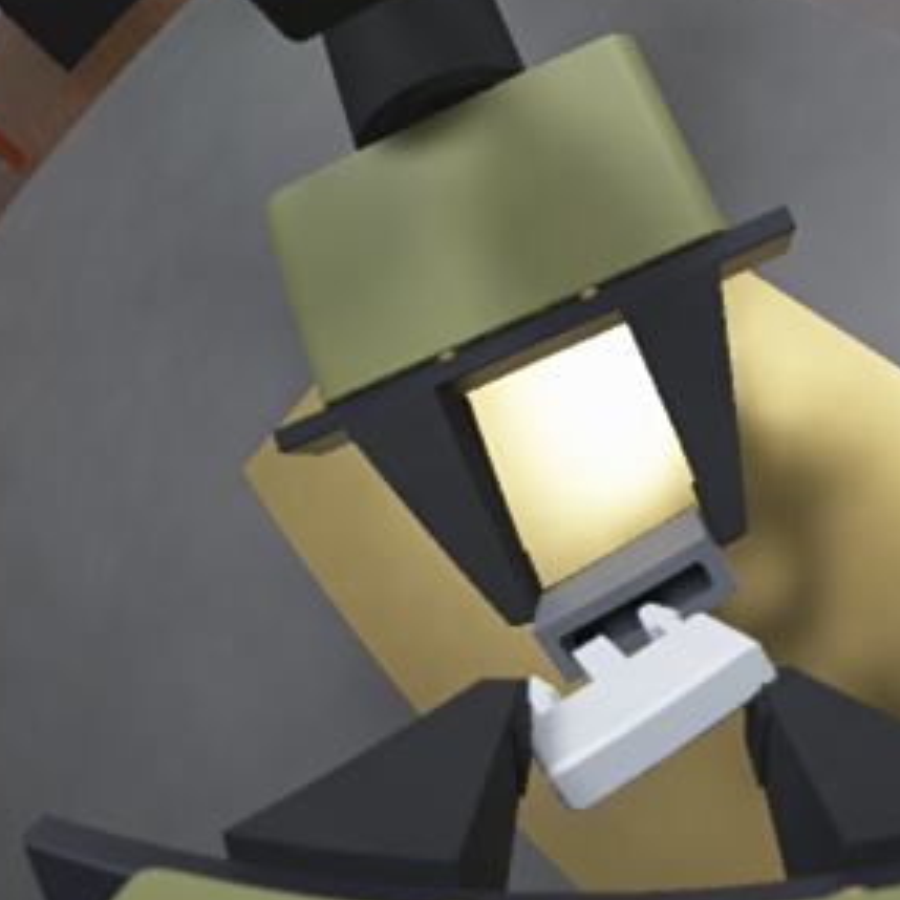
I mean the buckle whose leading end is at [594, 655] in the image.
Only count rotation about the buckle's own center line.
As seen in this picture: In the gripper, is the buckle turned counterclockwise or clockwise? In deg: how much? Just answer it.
29° counterclockwise
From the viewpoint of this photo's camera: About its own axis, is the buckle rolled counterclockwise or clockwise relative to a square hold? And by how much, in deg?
29° counterclockwise
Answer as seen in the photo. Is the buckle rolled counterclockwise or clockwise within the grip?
counterclockwise
